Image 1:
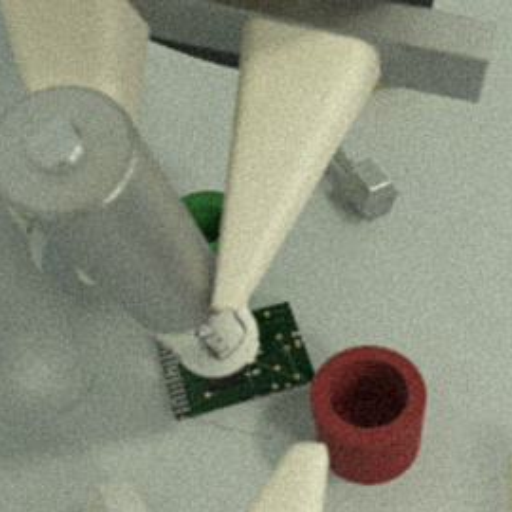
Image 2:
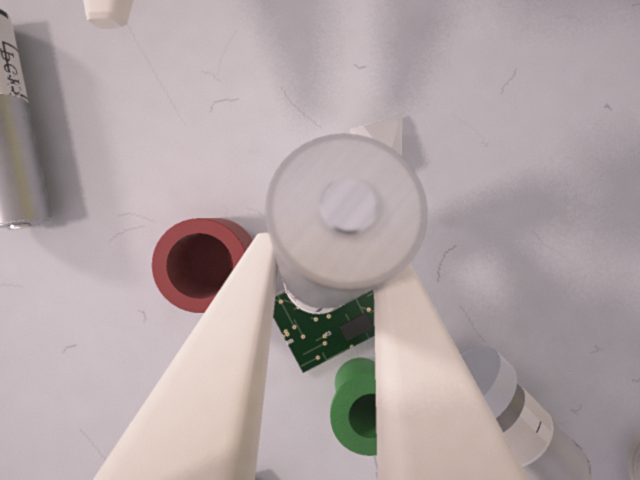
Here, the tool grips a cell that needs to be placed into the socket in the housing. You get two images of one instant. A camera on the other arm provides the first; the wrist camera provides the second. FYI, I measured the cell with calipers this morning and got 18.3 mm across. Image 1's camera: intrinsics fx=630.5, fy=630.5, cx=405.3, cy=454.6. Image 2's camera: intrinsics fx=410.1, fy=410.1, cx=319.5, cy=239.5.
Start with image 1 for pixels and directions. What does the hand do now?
Swing the cell's tail end 6° right and 14° to the far side, pivoting on its tip. Shift the cell 30.9 mm right and 13.9 mm to the near side. Then guide it straight in.
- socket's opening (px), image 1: (368, 392)
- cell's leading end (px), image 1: (218, 340)
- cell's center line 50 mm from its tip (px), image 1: (116, 217)
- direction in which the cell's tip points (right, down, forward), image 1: [0.00, 0.18, 0.98]
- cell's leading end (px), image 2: (318, 278)
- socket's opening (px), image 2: (199, 266)
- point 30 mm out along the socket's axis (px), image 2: (164, 282)
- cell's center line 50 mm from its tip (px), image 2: (335, 237)
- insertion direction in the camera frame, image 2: [-0.04, -0.06, 1.00]
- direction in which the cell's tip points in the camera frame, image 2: [-0.05, 0.21, 0.98]
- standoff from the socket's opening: 10.8 mm
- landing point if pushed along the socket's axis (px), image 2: (316, 273)
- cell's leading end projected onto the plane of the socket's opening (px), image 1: (229, 367)
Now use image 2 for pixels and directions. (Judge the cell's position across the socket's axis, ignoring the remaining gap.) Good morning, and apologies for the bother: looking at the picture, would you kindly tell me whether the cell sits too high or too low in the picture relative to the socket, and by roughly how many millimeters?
Too low, by 2.3 mm
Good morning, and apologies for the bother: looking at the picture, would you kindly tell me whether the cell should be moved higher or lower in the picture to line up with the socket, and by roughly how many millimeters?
Higher, by 2.3 mm
